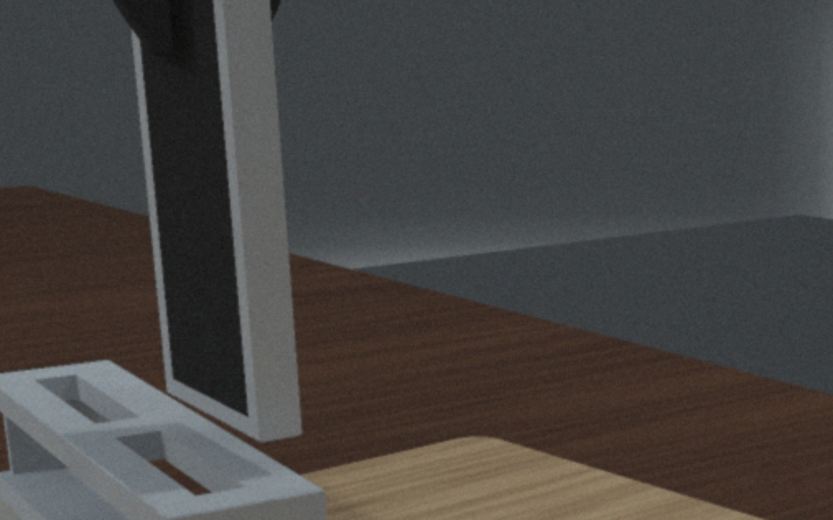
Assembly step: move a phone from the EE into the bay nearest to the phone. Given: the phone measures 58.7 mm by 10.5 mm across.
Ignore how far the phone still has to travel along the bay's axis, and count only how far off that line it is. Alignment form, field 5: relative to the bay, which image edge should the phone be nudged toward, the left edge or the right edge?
Left edge
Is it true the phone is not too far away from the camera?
No
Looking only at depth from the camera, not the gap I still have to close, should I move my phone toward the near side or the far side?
Toward the near side.
